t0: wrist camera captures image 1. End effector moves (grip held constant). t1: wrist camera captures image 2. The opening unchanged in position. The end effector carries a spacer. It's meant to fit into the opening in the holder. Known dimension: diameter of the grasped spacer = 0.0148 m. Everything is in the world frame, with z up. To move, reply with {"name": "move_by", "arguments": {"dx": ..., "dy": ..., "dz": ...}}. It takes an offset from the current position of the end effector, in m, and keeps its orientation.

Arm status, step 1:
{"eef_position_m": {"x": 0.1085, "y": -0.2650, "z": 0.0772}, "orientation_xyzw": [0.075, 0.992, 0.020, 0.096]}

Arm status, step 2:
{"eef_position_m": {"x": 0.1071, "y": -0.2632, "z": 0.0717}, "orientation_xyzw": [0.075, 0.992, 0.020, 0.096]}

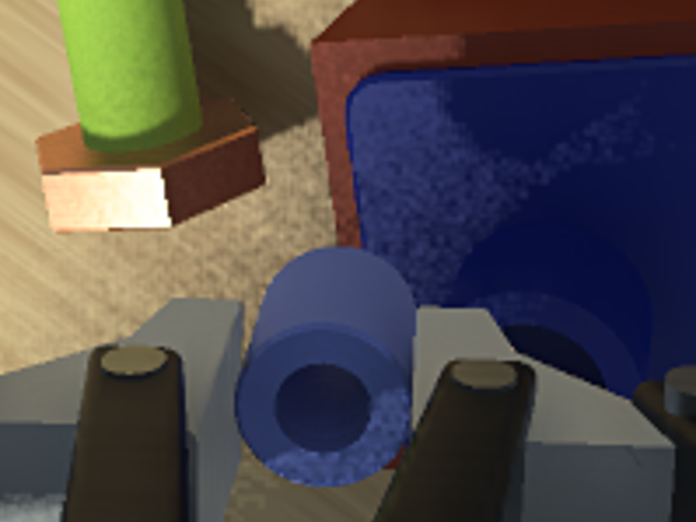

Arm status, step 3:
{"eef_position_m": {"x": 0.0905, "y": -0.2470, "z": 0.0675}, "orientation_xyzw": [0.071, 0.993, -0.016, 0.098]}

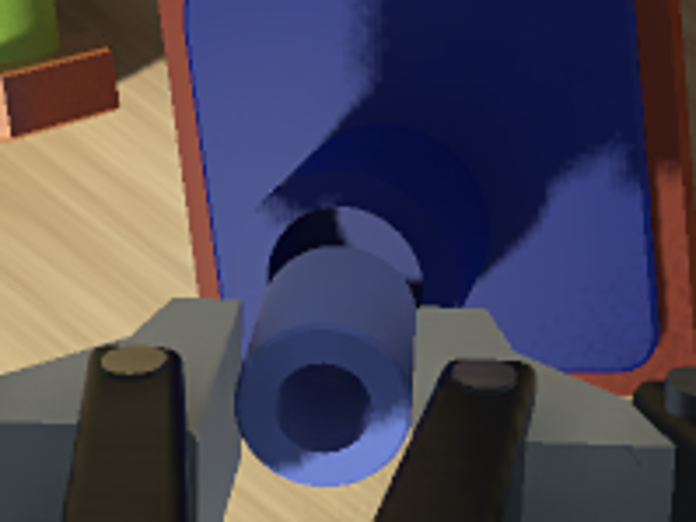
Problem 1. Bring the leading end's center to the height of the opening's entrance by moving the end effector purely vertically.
{"name": "move_by", "arguments": {"dx": 0.0000, "dy": 0.0000, "dz": -0.0079}}
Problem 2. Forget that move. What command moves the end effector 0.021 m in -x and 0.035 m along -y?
{"name": "move_by", "arguments": {"dx": -0.0210, "dy": -0.0350, "dz": 0.0000}}
